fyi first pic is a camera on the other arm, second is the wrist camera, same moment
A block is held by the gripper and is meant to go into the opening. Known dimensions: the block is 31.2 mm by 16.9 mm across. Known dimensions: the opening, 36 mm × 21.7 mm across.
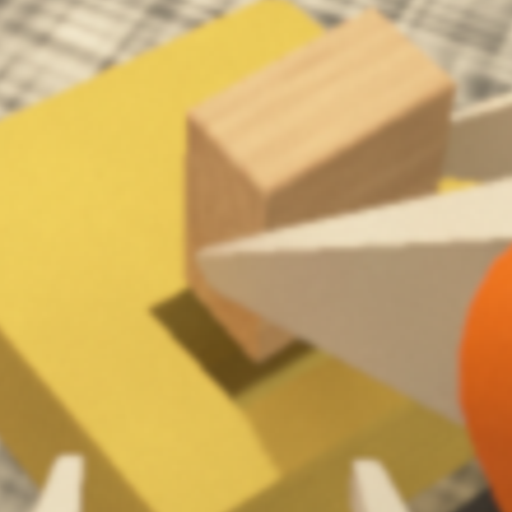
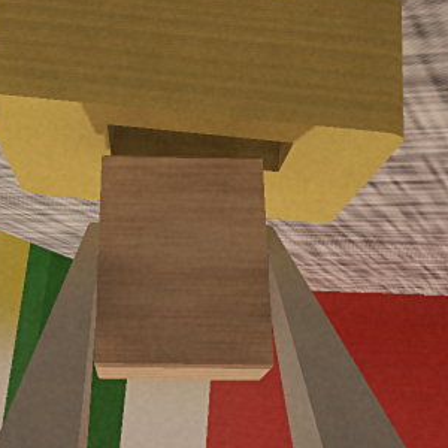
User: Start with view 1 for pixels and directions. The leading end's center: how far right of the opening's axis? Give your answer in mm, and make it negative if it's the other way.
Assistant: +1.6
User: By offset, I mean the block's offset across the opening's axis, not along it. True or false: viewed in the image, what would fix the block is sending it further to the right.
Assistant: False
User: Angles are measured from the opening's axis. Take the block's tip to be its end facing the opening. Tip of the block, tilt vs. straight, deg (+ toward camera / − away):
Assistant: -7°
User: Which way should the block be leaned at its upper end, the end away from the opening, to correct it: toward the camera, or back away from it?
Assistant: Back away from it
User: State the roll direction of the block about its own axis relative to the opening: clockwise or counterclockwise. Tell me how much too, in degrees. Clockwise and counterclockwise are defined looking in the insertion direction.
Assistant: 0°
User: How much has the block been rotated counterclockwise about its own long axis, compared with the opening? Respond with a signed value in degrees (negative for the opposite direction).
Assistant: 0
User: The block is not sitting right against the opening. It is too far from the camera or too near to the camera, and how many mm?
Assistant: Too far from the camera, by 2.8 mm.
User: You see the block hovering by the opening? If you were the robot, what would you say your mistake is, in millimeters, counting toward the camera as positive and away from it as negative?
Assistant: -2.8 mm
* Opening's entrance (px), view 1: [291, 302]
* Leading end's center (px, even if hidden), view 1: [306, 269]
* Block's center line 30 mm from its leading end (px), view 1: [318, 137]
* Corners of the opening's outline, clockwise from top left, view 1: [146, 309], [337, 204], [435, 294], [239, 410]
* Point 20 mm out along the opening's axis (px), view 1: [302, 206]
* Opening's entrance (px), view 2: [197, 149]
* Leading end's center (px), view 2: [180, 169]
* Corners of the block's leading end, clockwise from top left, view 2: [104, 155], [259, 157], [249, 182], [106, 180]
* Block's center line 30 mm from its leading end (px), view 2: [181, 324]
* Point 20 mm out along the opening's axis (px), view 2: [188, 249]
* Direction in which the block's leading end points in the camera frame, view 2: [0.01, -0.87, 0.48]
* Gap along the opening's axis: 4.3 mm
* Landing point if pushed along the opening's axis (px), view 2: [181, 148]
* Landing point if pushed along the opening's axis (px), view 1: [304, 289]
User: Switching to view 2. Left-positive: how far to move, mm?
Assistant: -3.1 mm
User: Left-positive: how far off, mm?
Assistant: 3.1 mm
